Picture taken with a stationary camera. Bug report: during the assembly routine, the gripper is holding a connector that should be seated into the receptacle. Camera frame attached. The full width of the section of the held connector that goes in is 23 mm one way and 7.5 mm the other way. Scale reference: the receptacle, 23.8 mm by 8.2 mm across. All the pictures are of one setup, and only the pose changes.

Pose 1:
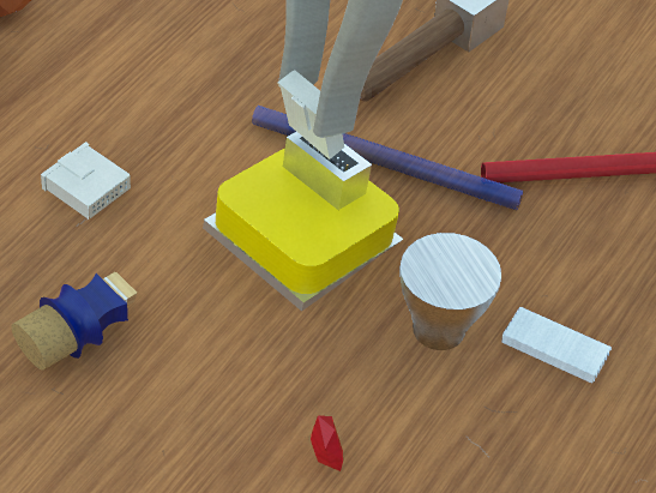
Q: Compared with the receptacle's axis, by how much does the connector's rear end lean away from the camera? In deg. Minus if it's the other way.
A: -14

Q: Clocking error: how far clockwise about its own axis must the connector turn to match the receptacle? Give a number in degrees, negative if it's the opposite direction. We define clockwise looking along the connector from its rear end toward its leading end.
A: -3

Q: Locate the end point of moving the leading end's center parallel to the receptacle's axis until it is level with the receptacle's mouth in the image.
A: [315, 146]

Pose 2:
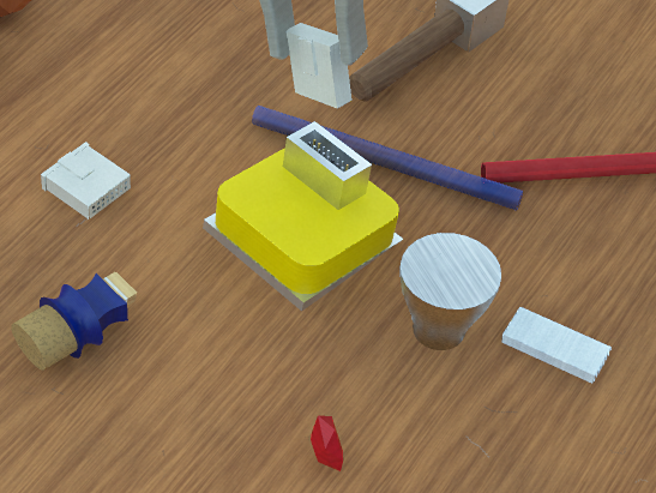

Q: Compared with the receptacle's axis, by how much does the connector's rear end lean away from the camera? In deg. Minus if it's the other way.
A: 11

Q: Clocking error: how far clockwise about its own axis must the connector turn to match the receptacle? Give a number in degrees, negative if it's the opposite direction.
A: -2

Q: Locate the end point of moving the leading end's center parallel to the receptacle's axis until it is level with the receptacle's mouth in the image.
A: [318, 130]

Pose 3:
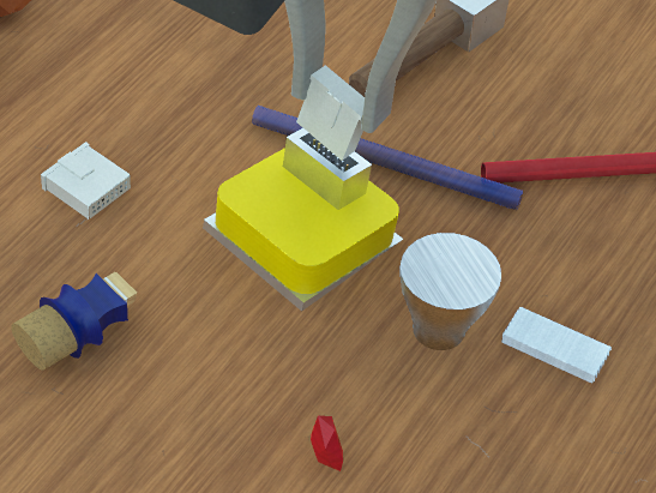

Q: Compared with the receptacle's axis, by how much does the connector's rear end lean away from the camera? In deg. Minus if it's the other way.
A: -6

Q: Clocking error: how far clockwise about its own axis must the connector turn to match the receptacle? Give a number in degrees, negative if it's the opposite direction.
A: 6

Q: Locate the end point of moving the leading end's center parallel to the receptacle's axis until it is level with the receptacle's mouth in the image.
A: [322, 152]

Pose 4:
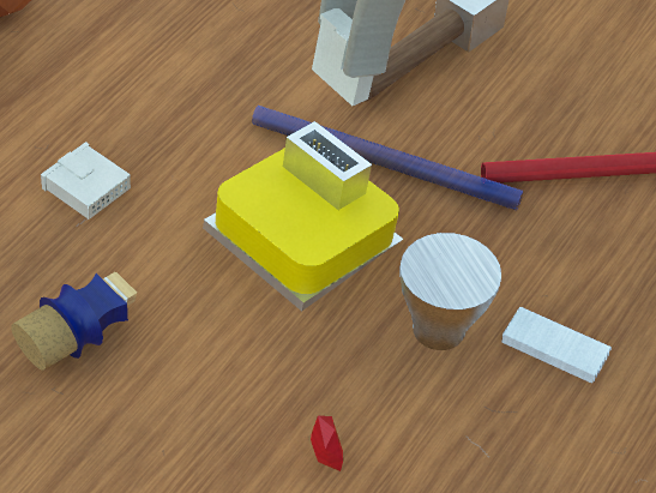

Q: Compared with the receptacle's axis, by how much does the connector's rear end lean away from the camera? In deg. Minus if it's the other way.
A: -2

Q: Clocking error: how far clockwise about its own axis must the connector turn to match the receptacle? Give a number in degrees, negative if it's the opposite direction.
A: -4

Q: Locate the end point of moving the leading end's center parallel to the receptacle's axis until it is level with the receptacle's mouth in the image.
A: [330, 140]

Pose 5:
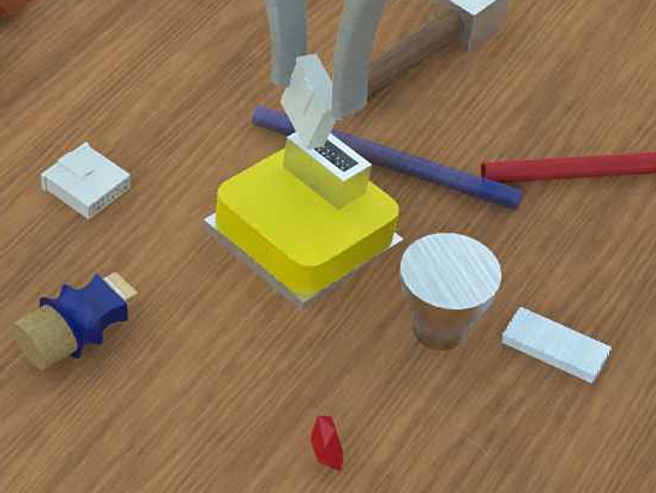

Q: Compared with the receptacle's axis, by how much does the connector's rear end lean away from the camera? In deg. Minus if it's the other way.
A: -10

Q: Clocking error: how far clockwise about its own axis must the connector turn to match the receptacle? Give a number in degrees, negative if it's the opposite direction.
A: -16

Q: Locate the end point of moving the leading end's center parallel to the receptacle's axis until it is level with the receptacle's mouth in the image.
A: [299, 139]

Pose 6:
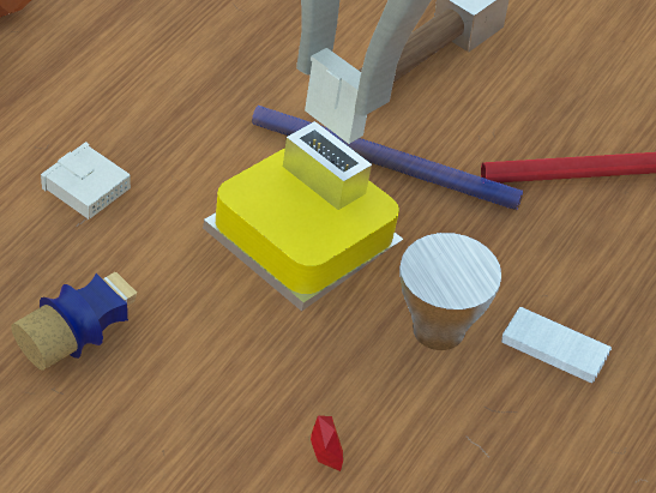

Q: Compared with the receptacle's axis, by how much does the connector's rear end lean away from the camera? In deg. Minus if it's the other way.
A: 0

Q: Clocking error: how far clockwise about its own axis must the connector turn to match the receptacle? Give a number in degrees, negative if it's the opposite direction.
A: 0

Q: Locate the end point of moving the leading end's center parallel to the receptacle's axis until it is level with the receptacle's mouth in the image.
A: [329, 150]

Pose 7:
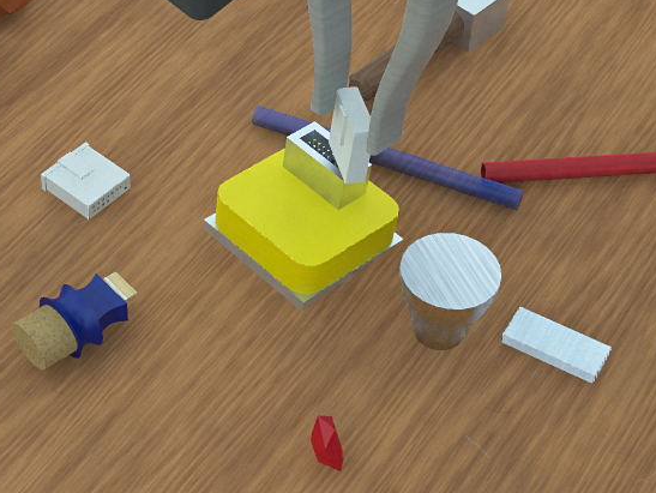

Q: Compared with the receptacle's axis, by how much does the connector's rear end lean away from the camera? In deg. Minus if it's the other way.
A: 0

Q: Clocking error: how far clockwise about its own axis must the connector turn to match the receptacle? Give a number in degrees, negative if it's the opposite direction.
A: -29

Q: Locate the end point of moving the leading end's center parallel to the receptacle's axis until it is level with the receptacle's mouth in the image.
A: [345, 167]
